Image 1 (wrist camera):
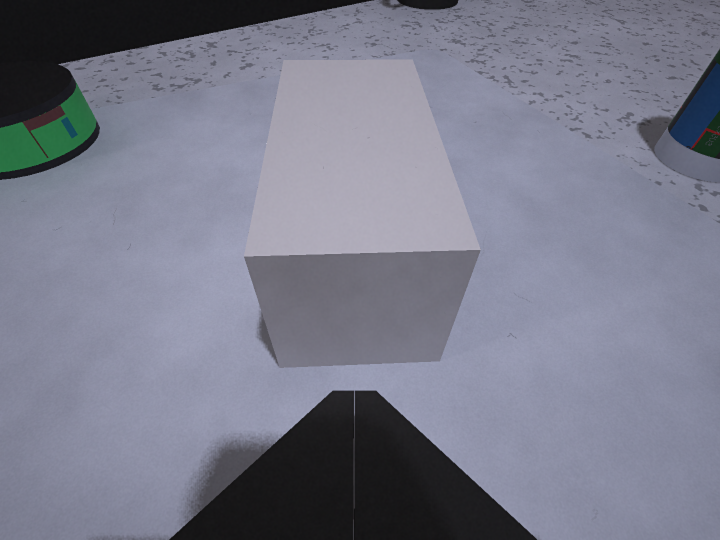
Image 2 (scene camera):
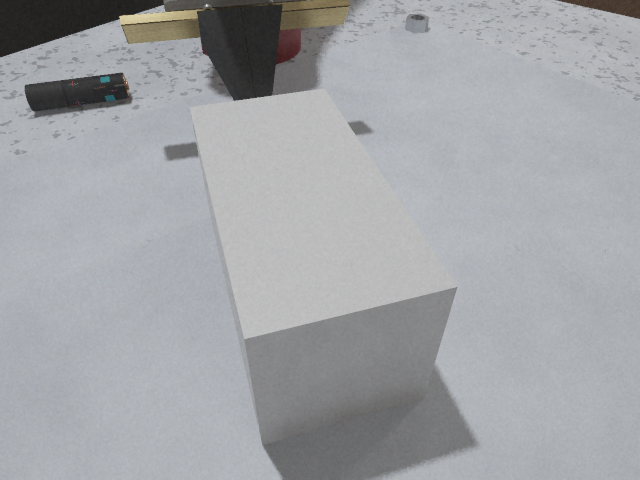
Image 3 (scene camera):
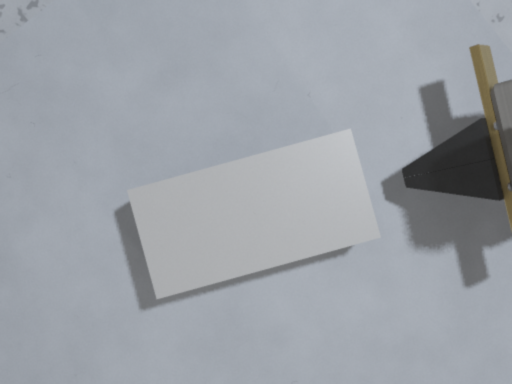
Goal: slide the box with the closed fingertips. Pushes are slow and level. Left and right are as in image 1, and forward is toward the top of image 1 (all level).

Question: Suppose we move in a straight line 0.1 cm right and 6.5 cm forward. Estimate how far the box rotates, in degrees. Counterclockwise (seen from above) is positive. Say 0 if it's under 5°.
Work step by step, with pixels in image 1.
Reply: The push goes from (354, 399) to (357, 237).
In image 1, it goes mostly up.
The center of mass is at (353, 195). Projected to the push's height, it's at (353, 190).
The push's line passes through the center of mass.
Pushing up, through the center of mass, slides it with almost no turn.
Answer: 0
